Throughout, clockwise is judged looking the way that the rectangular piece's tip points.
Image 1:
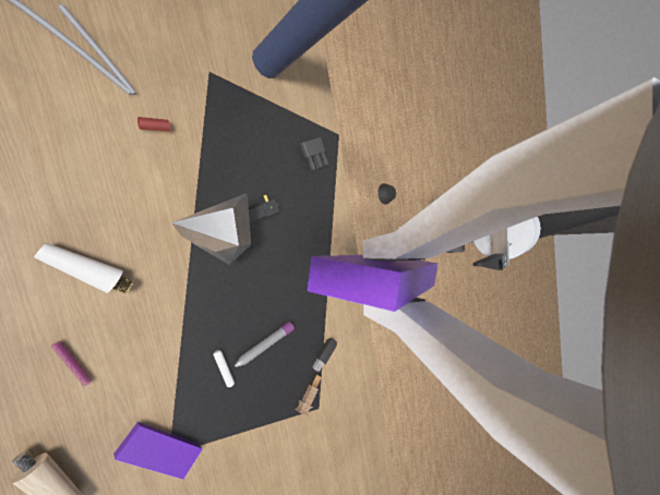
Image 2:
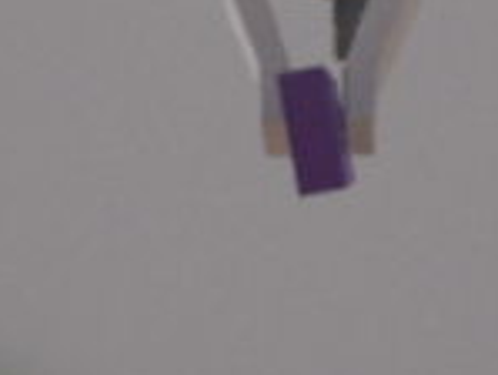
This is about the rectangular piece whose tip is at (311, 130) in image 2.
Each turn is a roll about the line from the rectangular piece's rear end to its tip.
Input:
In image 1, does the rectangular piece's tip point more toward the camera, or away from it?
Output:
away
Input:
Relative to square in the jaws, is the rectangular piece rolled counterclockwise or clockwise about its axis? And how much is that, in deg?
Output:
9 degrees clockwise
